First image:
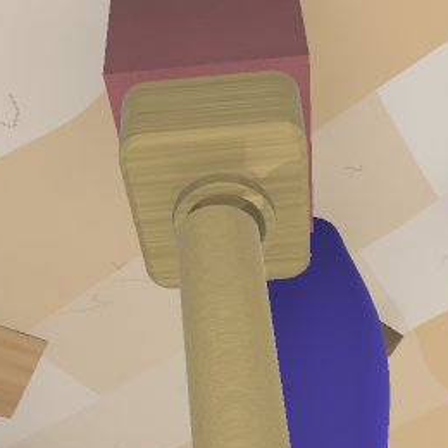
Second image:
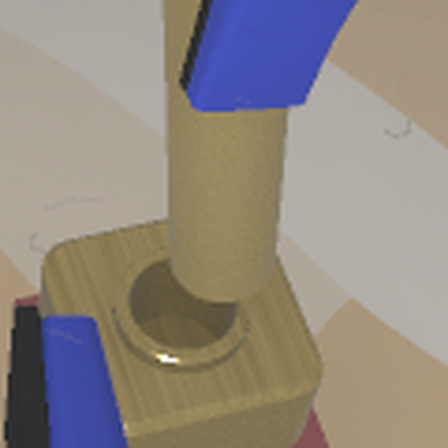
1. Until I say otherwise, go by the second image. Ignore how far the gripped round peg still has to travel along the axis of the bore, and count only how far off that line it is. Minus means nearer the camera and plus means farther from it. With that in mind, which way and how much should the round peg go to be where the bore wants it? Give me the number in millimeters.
-3.5 mm
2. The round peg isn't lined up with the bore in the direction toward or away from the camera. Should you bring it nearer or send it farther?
Nearer
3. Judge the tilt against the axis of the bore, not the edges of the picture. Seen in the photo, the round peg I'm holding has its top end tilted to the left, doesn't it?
Yes
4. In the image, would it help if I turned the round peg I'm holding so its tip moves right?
No
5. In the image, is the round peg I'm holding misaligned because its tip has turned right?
Yes
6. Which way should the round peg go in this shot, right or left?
It should go left.
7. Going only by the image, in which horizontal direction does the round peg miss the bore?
Rightward
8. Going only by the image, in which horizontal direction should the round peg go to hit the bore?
Leftward
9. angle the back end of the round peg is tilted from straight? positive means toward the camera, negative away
+6°
